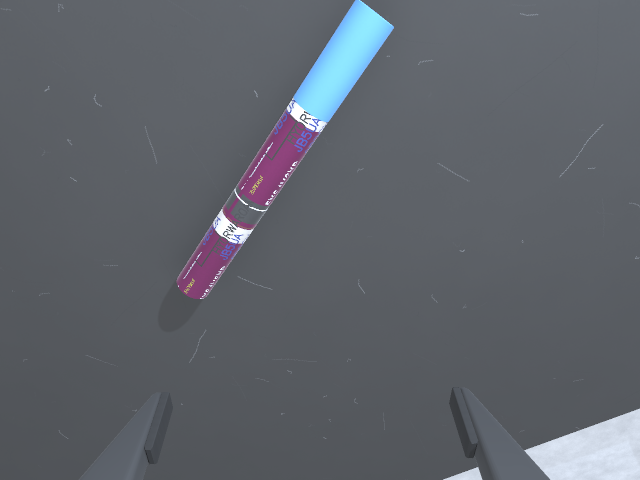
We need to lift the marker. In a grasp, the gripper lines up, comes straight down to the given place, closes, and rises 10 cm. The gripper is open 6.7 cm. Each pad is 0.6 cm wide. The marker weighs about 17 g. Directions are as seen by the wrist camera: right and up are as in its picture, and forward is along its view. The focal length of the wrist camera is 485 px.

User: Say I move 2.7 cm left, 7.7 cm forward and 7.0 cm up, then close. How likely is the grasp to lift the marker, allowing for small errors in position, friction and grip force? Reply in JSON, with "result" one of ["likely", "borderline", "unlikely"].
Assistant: {"result": "borderline"}

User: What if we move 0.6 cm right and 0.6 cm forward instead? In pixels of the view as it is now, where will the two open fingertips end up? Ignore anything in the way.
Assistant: (202, 391) and (467, 387)

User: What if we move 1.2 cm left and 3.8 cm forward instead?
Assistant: (170, 359) and (381, 356)

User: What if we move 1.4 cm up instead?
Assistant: (171, 339) and (450, 335)
